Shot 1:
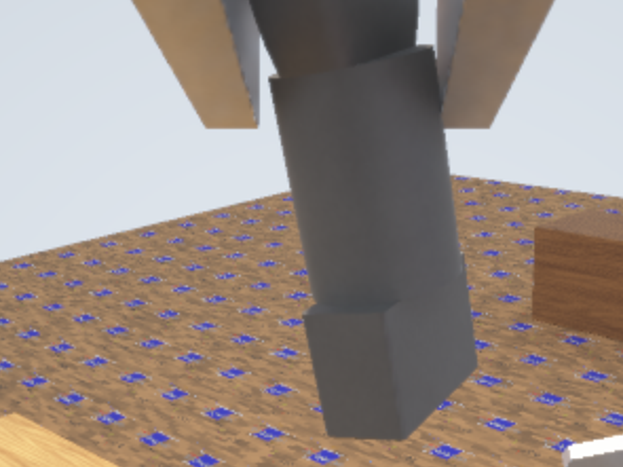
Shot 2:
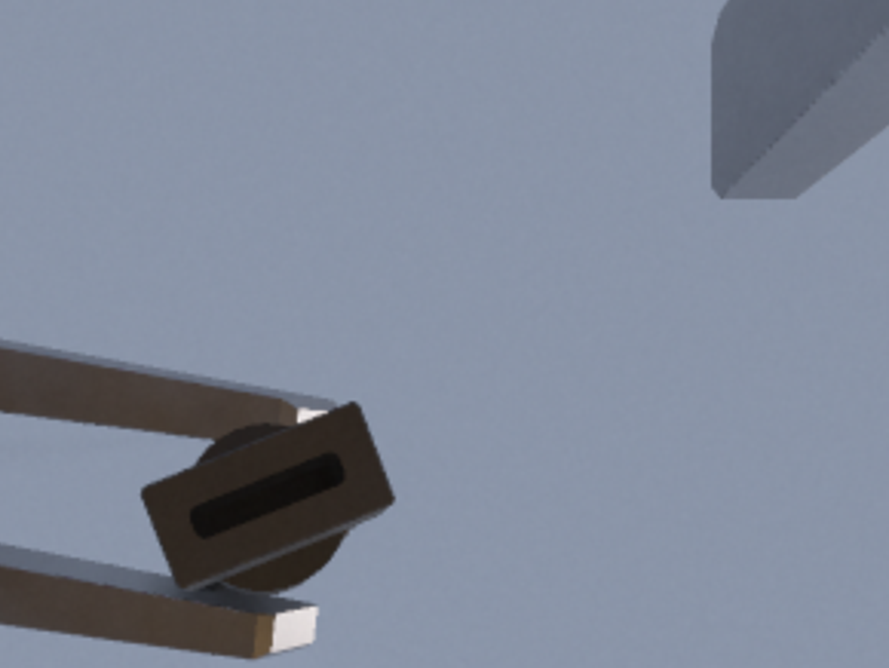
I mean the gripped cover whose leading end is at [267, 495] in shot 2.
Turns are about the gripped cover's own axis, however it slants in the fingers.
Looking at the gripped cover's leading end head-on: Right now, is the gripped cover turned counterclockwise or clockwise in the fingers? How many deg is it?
28° counterclockwise
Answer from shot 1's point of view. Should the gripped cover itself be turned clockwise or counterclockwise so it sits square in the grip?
counterclockwise
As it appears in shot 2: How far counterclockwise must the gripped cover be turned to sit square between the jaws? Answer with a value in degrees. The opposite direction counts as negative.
-28
